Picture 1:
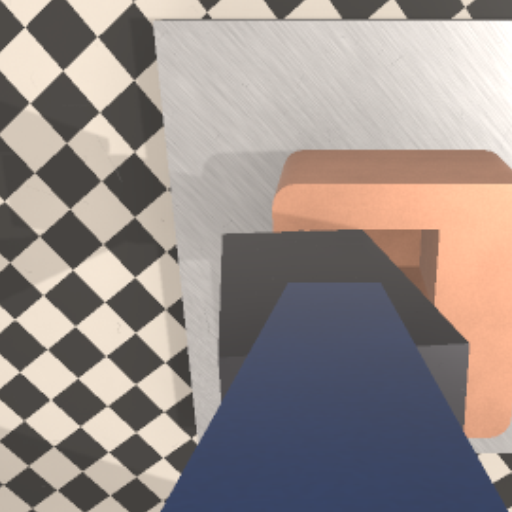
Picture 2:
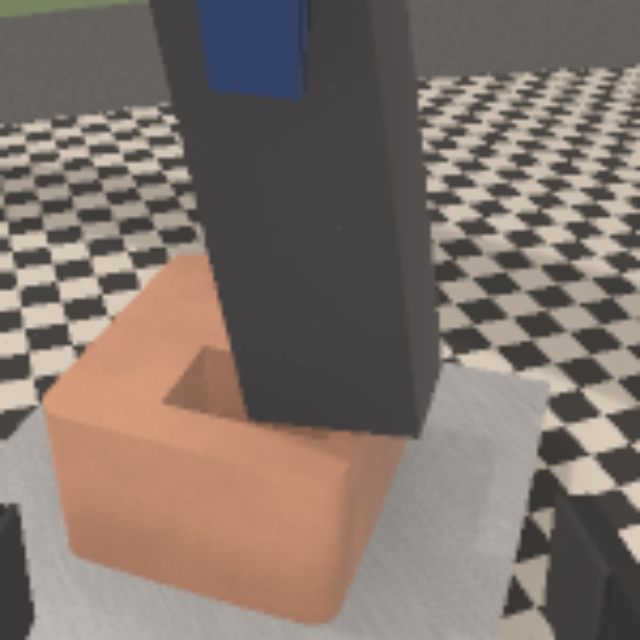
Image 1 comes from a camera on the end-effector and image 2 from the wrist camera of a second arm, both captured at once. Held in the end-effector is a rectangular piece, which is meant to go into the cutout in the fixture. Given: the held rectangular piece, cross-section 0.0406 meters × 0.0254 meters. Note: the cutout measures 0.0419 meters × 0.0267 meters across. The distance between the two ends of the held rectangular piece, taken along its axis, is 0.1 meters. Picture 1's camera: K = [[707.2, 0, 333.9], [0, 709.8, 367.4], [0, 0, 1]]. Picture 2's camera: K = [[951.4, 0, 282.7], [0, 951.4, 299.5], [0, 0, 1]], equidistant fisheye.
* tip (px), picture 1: [294, 274]
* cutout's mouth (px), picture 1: [367, 272]
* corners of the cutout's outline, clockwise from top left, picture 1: [298, 229], [439, 229], [433, 313], [300, 313]
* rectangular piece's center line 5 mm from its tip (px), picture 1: [295, 278]
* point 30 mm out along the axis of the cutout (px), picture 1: [372, 311]
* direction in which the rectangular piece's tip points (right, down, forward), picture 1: [-0.14, -0.37, 0.92]
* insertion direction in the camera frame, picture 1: [0.00, -0.47, 0.89]
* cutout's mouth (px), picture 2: [261, 390]
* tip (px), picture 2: [346, 393]
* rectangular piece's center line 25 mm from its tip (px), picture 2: [333, 306]
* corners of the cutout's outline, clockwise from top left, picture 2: [204, 345], [358, 377], [326, 441], [160, 403]
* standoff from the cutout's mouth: 6 mm
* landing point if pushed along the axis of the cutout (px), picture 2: [345, 413]
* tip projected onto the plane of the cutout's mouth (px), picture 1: [295, 267]

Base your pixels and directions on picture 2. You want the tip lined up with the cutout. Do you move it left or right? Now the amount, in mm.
21 mm left

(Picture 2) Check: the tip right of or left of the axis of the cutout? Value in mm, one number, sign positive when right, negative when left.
21

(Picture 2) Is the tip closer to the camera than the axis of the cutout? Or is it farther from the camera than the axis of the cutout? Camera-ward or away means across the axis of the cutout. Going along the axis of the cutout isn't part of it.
closer

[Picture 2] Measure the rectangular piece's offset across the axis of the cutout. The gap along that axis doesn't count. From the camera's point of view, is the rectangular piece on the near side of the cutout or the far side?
The near side.

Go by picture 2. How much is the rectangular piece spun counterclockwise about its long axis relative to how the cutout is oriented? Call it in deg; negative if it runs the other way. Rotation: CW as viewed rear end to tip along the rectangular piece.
0

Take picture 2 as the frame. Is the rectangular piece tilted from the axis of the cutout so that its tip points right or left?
right

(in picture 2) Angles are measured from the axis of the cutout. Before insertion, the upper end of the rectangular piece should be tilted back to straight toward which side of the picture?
Right
